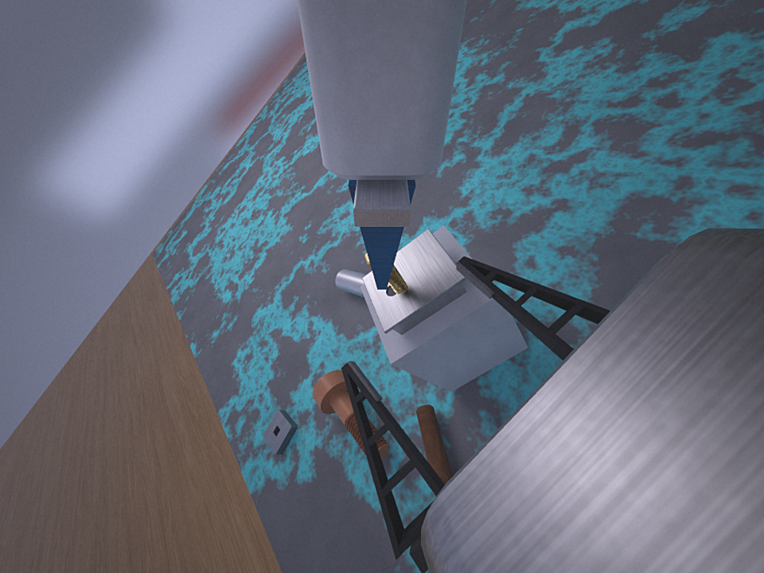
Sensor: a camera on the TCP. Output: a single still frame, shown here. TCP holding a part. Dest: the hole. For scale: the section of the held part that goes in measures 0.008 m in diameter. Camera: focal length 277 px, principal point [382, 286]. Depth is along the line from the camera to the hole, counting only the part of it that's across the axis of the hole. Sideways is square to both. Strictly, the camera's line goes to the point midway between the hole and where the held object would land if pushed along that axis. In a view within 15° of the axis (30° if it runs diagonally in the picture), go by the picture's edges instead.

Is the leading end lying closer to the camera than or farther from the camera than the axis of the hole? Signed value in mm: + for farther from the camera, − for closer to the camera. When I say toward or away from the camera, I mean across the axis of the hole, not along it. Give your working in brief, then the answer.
Leading end at [401, 288], hole at [392, 289]
Gap along the axis ≈ 1.7 mm
Pushed straight in, it lands at [403, 290]
Its miss has a component of 8.2 px closer to the camera
Scale that way ≈ 1.36 px/mm
Offset = 8.2 / 1.36 = 6.0 mm
=> -6.0

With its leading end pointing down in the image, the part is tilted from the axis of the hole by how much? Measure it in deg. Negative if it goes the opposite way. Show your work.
Leading end at [401, 288]
10 mm back along its center line: [393, 277]
If it were straight, that would be at [392, 280]
The difference has a component of 2.9 px up in the image
At about 1.89 px/mm, that's 2.9 / 1.89 = 1.5 mm
Its rear end leans asin(1.5 / 10) = 9° that way, so its leading end points down in the image
=> 9

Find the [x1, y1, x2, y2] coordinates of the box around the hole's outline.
[385, 283, 398, 296]

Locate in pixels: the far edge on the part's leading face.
[397, 285]

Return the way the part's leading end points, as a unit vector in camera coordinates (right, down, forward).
[0.46, 0.59, 0.66]

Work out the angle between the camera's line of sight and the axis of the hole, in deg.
41°

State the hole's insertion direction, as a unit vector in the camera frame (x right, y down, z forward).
[0.52, 0.43, 0.73]

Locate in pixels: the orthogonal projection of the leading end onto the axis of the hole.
[390, 288]
